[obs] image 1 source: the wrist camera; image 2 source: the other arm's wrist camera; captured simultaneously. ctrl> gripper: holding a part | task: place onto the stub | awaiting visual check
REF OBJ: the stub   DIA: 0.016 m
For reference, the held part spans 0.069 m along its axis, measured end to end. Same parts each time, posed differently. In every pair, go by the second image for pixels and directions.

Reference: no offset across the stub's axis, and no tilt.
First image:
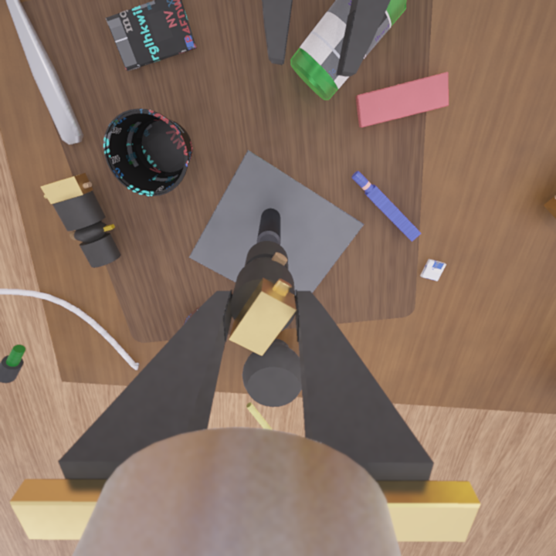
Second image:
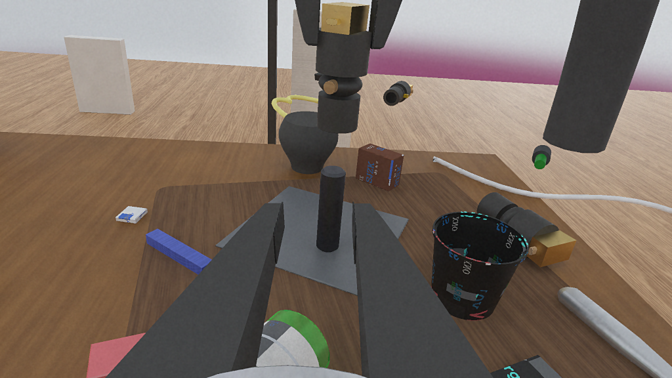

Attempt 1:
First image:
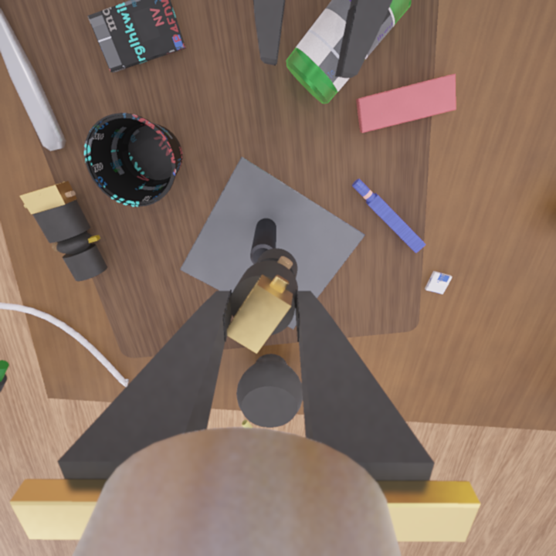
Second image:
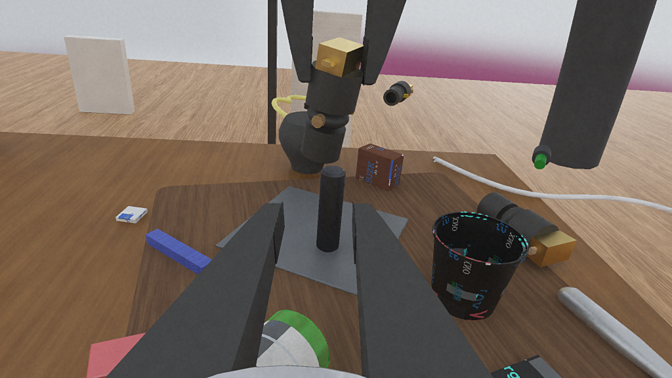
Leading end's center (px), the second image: [320, 153]
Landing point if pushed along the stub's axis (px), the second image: [319, 167]
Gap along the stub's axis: 9.6 mm

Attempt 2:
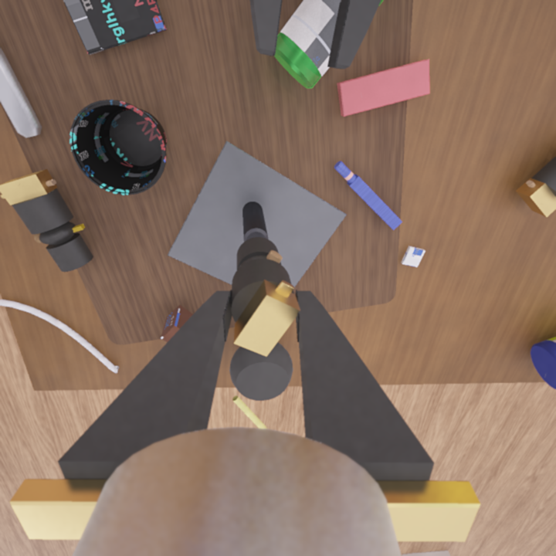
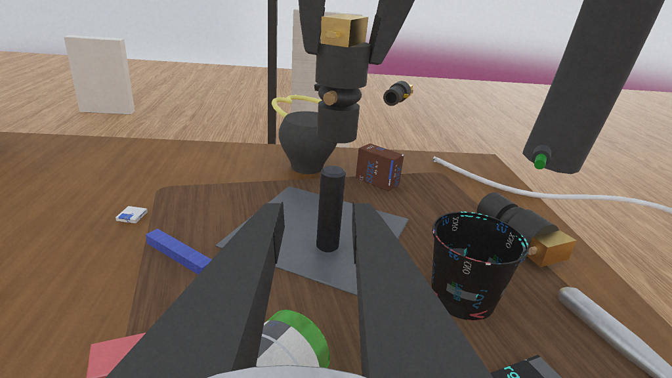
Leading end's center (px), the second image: [336, 136]
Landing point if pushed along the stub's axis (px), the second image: [333, 169]
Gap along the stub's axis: 22.7 mm

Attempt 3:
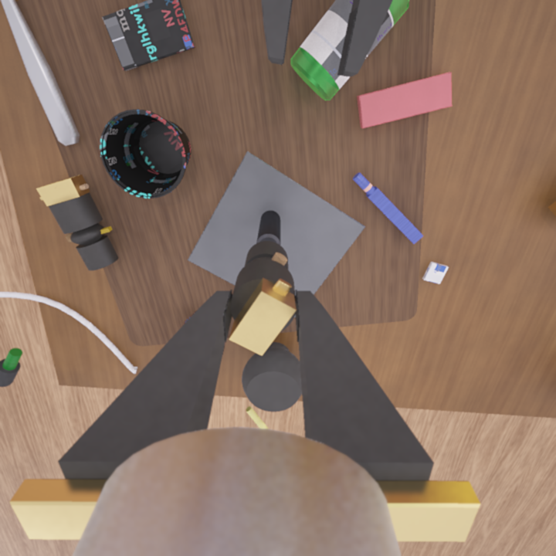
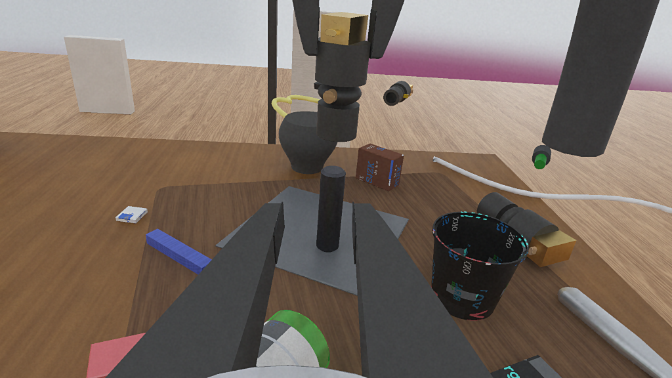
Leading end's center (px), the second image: [336, 134]
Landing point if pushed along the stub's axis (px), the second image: [333, 169]
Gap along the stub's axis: 23.7 mm
